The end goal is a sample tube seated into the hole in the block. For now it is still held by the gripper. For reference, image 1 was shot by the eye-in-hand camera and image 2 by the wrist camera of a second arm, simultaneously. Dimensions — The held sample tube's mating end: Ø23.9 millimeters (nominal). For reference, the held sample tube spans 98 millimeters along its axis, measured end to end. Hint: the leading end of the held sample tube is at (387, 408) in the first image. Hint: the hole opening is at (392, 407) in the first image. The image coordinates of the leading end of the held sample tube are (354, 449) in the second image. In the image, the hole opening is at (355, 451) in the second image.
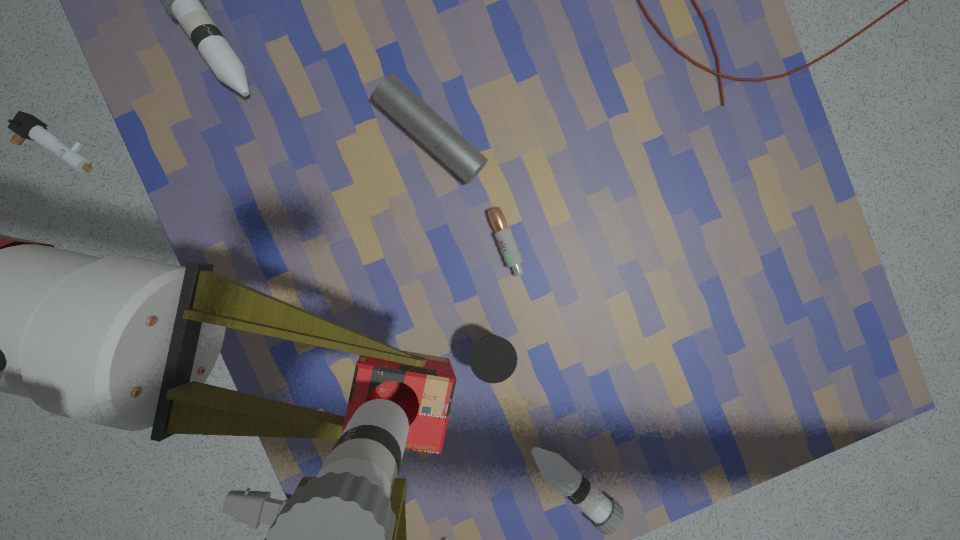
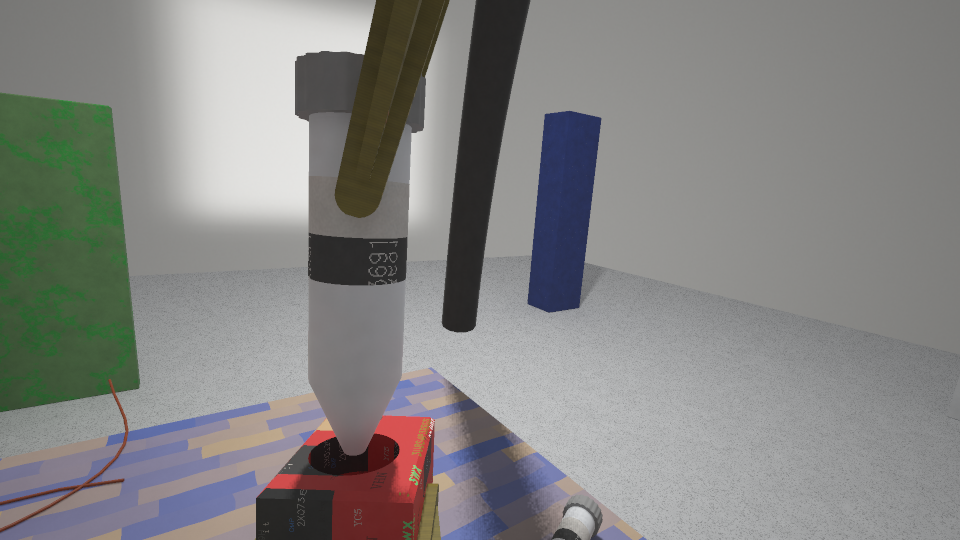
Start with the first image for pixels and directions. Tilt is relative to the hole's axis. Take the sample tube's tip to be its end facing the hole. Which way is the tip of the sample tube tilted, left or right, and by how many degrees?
Right, 5 degrees
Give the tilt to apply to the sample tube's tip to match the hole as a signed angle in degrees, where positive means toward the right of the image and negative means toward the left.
-5°
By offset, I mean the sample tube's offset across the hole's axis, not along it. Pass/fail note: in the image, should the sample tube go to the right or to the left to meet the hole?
To the right
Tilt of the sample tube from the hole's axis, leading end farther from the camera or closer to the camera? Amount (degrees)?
Closer, 1°
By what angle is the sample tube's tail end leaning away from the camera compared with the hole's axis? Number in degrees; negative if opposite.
1
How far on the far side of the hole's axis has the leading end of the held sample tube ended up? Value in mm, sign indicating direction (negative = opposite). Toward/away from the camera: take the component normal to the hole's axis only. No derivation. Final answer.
0.3
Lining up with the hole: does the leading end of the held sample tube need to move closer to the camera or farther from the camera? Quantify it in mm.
Closer, 0.3 mm
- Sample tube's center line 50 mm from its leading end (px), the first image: (365, 460)
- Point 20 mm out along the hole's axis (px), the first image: (390, 423)
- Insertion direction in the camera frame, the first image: [-0.17, -0.04, 0.99]
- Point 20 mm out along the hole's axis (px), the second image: (356, 382)
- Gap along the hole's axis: 1.8 mm
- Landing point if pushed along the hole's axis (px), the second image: (354, 455)
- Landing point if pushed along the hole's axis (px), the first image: (387, 407)
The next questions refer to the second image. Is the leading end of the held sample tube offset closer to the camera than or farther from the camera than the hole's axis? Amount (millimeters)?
Closer, 2.2 mm
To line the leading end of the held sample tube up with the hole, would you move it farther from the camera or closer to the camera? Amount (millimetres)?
Farther, 2.2 mm
